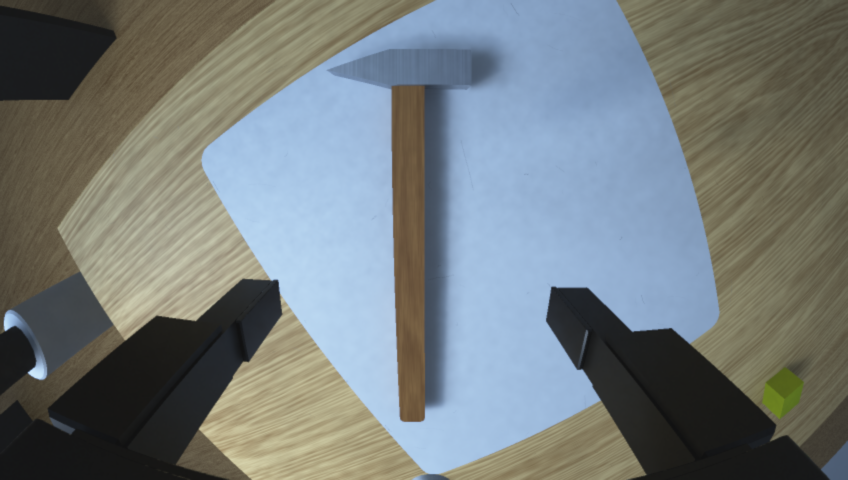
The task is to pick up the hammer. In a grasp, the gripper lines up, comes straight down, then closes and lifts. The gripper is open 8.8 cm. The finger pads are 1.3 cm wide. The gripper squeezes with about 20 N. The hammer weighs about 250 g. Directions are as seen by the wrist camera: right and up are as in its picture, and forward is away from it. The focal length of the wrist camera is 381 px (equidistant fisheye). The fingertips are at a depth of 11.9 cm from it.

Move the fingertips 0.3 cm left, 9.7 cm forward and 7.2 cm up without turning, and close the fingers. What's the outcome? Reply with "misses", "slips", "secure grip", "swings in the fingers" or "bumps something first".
secure grip

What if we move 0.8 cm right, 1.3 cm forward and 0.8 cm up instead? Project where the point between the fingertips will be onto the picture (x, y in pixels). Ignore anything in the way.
[437, 275]

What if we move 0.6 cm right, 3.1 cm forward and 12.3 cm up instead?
[431, 10]

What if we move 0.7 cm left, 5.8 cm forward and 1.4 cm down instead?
[402, 312]

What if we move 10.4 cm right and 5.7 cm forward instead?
[621, 278]
